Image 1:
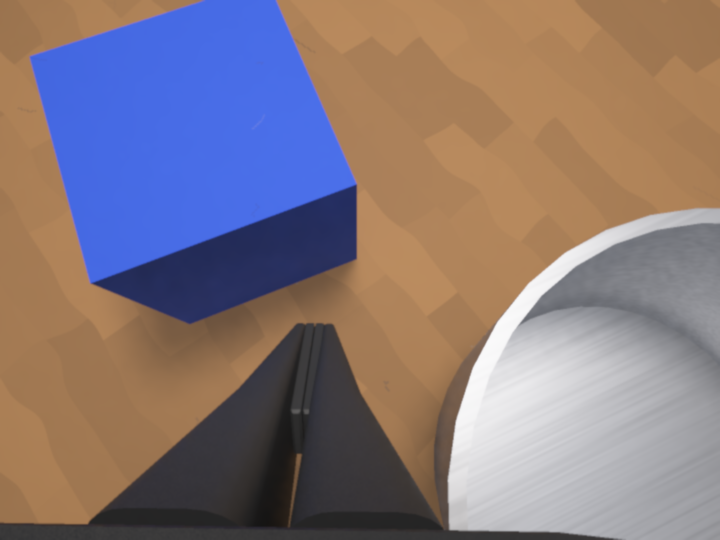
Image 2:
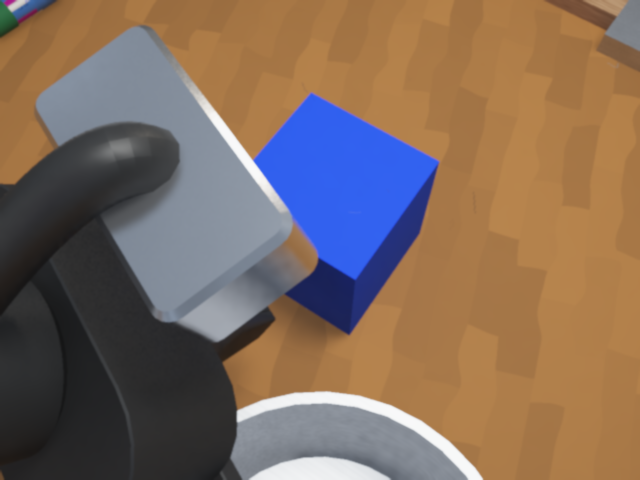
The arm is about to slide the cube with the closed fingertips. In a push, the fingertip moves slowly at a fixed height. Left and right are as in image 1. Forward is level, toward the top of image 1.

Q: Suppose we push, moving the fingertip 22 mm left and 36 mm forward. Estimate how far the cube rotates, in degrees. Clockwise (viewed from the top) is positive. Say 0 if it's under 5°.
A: 0

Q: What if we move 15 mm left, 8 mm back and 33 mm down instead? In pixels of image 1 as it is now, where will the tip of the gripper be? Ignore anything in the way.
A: [273, 382]

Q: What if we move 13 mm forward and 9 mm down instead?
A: [320, 295]
